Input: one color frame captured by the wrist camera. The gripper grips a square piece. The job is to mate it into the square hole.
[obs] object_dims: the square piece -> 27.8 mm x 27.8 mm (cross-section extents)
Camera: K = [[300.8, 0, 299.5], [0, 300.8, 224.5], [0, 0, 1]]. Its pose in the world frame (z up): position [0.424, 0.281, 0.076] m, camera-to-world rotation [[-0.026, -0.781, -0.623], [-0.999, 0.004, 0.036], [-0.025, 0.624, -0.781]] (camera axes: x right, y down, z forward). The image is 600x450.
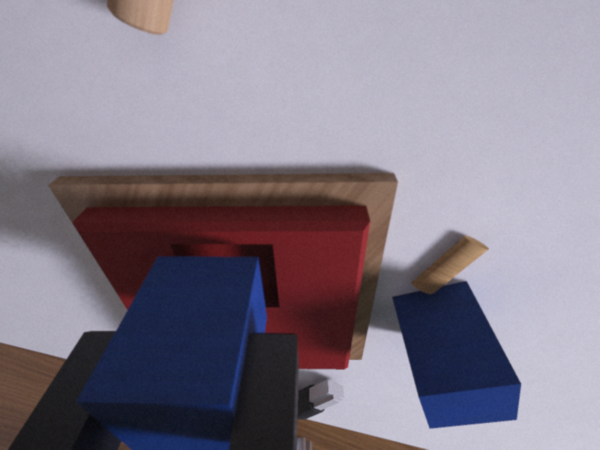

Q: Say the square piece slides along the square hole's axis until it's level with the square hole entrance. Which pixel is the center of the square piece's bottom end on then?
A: [220, 280]
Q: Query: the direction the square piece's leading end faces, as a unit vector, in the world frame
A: [0.00, 0.00, -1.00]
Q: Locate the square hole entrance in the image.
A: [230, 278]
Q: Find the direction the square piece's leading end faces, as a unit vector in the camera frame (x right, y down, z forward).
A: [0.03, -0.62, 0.78]
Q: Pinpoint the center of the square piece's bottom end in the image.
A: [217, 289]
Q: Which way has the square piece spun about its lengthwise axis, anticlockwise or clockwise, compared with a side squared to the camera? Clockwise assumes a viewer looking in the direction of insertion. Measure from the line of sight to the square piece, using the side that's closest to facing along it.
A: Anticlockwise
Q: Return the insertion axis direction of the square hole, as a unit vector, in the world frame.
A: [0.00, 0.00, -1.00]
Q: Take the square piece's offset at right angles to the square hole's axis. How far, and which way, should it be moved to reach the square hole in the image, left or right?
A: 2.8 mm right
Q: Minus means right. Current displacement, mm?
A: 2.8 mm
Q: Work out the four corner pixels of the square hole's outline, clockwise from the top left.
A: [170, 244], [272, 243], [279, 307], [195, 307]
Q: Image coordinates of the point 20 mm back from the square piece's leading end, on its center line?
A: [198, 352]
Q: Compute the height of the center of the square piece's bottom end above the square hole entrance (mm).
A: 3.7
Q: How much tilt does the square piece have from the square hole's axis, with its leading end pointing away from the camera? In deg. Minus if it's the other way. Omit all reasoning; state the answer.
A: 0
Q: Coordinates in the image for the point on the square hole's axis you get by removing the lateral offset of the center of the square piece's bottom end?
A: [227, 288]
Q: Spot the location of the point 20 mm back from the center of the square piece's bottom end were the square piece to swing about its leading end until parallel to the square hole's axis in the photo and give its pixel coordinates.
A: [198, 352]
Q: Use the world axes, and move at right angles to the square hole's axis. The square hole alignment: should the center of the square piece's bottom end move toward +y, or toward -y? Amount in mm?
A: 3.2 mm -y
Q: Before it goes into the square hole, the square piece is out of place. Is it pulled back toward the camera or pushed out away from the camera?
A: Pushed out
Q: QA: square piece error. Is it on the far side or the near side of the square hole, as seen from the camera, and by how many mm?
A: Far side, 1.7 mm
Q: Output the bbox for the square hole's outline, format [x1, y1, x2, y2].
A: [170, 243, 279, 307]
